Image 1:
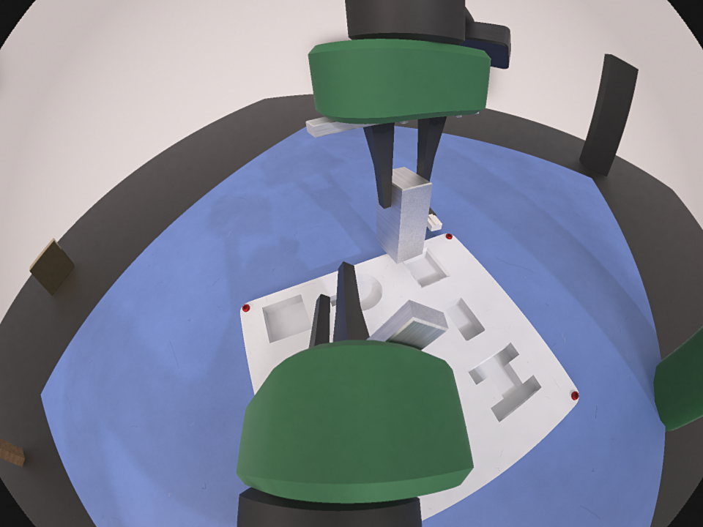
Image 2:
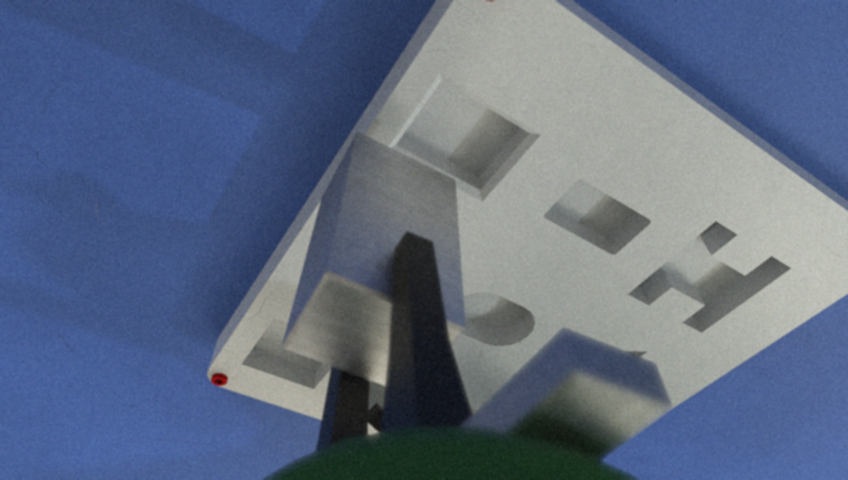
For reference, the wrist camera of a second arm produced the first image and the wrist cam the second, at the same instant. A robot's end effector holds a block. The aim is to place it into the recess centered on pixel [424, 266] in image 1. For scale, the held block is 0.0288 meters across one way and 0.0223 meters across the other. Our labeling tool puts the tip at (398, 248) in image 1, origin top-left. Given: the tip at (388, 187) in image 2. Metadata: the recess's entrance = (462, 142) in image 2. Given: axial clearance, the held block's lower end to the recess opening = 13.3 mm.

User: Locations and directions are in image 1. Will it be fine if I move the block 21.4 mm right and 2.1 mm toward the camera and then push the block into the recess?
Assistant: Not yet. Tilt the block's tail end 4 deg toward the camera, pivoting on its tip. Roll it 4 deg clockwise, as seen from its tail end. Then make that move, and slide it straight in.
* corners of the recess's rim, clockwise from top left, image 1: (402, 258), (426, 249), (447, 274), (422, 285)
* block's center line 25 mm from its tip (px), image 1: (401, 220)
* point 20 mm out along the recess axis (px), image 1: (428, 247)
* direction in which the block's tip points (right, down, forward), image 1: [0.06, 0.73, 0.69]
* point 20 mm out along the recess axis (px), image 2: (468, 183)
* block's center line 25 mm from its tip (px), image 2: (382, 242)
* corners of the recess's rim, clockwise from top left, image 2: (442, 83), (530, 136), (481, 194), (395, 148)
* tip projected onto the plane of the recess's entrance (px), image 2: (389, 160)
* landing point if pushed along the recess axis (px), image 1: (397, 260)
